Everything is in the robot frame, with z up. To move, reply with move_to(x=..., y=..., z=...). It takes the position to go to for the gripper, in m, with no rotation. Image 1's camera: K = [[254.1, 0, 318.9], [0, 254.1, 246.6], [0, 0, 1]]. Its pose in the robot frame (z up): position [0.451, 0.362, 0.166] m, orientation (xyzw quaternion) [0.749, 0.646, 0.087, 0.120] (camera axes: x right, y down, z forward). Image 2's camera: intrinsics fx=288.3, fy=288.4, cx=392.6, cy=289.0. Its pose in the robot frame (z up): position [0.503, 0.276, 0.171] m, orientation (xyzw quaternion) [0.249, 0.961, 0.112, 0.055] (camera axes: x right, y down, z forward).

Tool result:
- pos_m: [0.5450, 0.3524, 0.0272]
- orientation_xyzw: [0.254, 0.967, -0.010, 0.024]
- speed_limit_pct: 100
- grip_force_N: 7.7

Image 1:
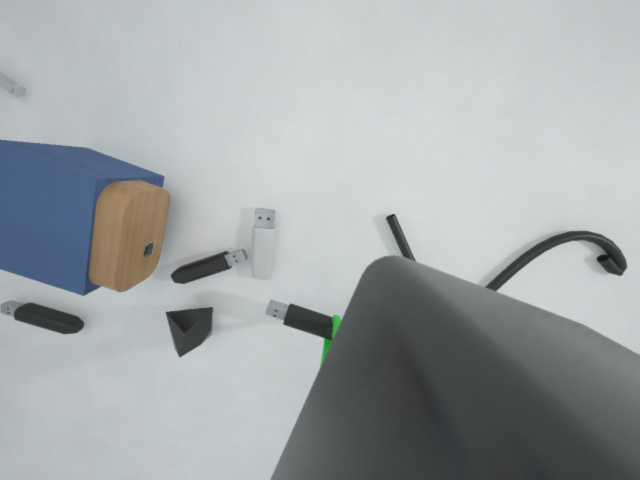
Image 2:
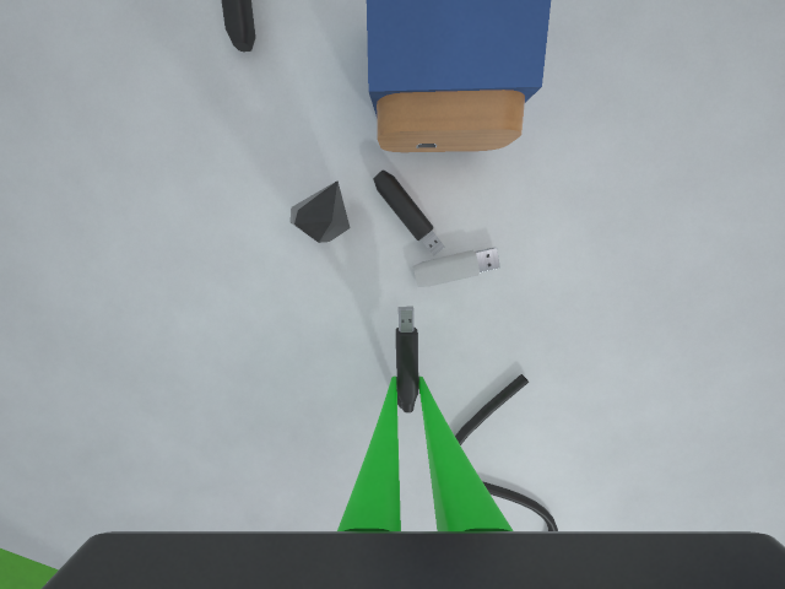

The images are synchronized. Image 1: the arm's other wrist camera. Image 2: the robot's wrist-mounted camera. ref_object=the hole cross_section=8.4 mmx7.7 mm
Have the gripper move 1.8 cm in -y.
move_to(x=0.5450, y=0.3344, z=0.0272)

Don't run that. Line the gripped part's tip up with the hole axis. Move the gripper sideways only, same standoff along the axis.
move_to(x=0.5371, y=0.3568, z=0.0238)
